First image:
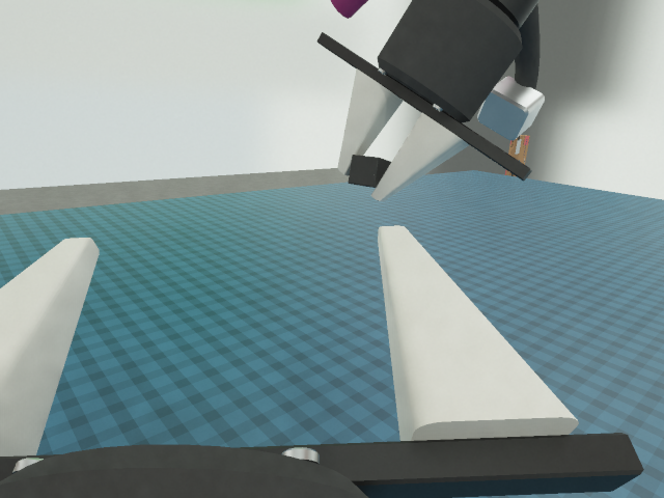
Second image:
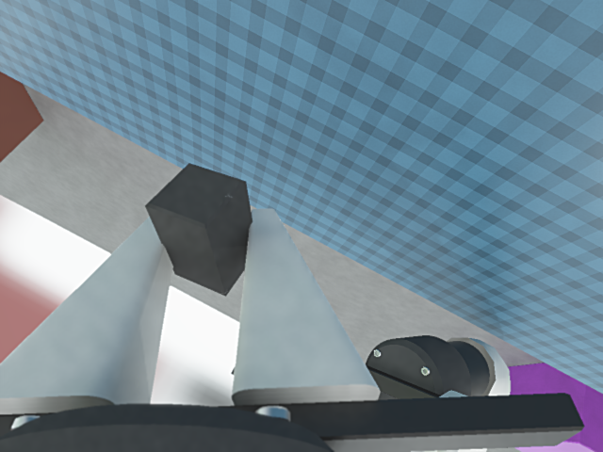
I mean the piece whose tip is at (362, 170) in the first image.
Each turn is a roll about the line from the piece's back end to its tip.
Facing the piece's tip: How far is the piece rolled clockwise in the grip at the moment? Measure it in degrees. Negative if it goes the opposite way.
-28

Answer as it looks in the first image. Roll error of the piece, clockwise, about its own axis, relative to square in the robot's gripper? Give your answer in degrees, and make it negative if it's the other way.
-28
